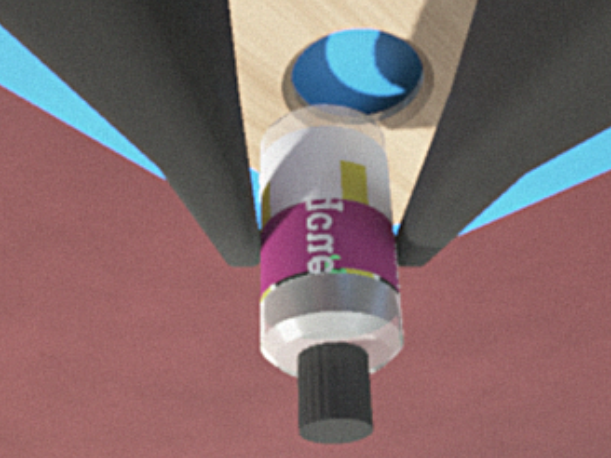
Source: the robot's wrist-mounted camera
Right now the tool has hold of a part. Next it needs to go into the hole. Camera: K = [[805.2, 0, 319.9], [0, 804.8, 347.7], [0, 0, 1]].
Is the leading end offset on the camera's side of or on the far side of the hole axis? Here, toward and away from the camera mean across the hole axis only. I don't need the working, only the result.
far side
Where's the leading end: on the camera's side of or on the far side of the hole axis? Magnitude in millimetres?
1.2 mm to the far side
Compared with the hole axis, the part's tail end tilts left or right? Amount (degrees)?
1° right
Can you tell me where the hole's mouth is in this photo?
x=357, y=87
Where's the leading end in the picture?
x=323, y=140
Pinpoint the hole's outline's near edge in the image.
x=356, y=36
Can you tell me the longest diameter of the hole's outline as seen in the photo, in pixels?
133
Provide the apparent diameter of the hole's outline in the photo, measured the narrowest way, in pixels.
95
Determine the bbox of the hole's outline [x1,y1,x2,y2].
[291, 36, 424, 131]
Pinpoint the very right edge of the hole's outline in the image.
x=424, y=83
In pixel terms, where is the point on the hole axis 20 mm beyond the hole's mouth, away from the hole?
x=362, y=179
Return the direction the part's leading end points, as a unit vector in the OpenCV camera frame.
[-0.03, -0.90, 0.44]
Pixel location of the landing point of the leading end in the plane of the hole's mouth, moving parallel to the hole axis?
x=321, y=94
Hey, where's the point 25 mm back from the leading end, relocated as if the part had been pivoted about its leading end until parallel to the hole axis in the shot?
x=327, y=263
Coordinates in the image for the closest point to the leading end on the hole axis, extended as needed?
x=360, y=134
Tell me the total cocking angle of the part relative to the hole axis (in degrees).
1
